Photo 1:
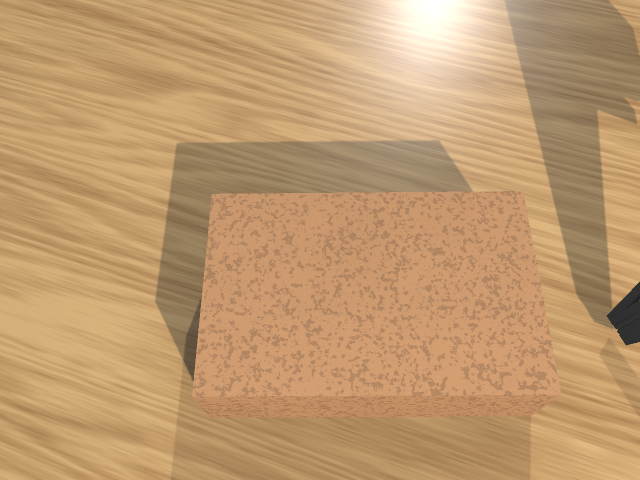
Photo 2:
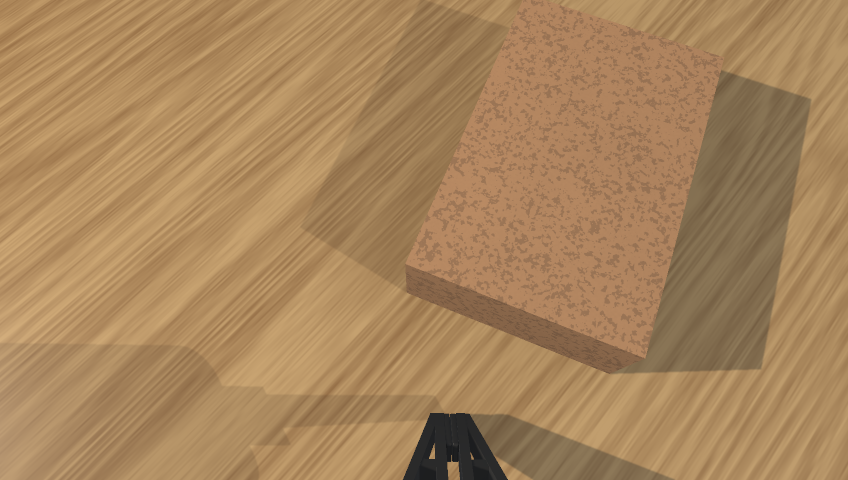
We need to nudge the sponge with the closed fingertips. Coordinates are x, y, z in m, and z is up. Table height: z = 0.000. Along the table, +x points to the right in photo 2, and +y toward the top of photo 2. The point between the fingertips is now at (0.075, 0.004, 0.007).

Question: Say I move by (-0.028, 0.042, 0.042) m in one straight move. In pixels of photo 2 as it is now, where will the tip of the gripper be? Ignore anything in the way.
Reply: (348, 240)

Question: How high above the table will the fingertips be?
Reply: 0.049 m

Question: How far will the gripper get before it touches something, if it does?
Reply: All the way
